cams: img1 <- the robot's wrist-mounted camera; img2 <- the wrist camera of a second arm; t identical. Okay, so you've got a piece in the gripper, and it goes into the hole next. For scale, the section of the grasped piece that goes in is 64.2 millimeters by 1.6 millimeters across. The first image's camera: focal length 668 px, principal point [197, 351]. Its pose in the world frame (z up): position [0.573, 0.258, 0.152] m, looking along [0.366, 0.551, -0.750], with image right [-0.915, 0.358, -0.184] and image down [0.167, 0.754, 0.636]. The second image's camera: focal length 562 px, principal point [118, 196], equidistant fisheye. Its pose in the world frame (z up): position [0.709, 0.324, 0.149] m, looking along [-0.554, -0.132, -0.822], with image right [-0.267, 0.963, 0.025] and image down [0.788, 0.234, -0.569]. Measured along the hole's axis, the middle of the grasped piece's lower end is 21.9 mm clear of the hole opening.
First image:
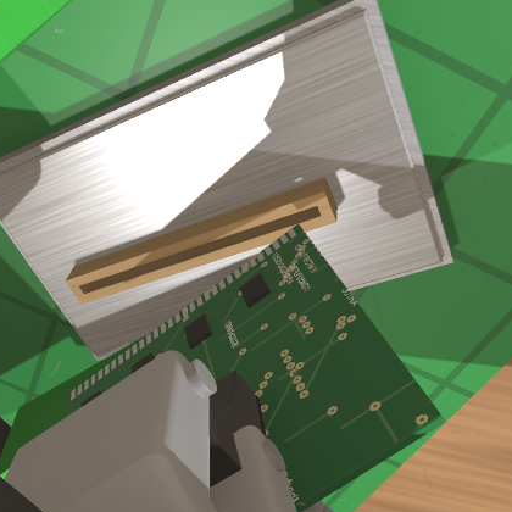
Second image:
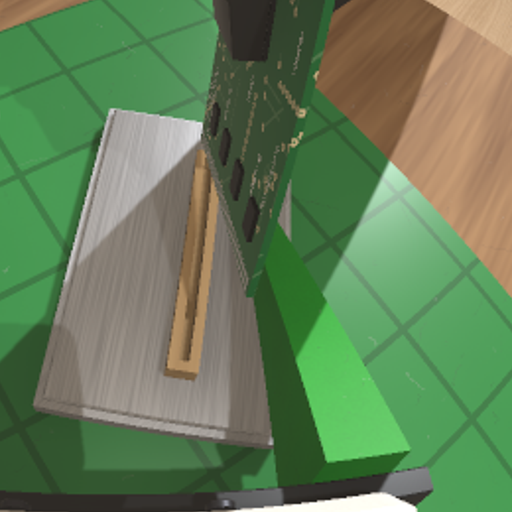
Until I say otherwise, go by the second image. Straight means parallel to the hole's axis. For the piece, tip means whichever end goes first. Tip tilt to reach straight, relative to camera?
20° away from the camera.
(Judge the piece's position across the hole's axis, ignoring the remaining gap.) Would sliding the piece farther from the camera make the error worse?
Yes
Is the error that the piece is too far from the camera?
Yes
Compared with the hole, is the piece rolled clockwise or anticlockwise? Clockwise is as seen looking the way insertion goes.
Anticlockwise
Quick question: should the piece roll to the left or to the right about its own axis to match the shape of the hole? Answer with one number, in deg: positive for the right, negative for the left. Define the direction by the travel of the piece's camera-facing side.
-11
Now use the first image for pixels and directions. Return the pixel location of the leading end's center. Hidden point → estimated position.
[179, 315]
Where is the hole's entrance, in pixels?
[190, 253]
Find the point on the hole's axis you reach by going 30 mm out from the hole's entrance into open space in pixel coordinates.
[162, 329]
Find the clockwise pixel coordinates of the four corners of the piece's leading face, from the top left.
[70, 391], [293, 226], [297, 232], [75, 395]
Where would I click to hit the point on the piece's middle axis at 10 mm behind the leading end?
[184, 337]
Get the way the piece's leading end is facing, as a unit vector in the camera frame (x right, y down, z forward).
[-0.13, -0.51, 0.85]
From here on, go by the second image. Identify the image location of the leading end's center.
[222, 204]
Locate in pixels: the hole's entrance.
[199, 248]
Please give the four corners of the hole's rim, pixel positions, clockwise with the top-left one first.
[205, 157], [213, 158], [189, 361], [178, 359]
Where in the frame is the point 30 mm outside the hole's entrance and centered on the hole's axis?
[217, 184]
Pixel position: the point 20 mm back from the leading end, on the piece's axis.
[238, 131]
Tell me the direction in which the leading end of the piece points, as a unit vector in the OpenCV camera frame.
[-0.08, 0.82, 0.57]
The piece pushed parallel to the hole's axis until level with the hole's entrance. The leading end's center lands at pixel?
[208, 248]
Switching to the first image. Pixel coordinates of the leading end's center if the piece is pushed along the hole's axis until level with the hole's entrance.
[197, 261]
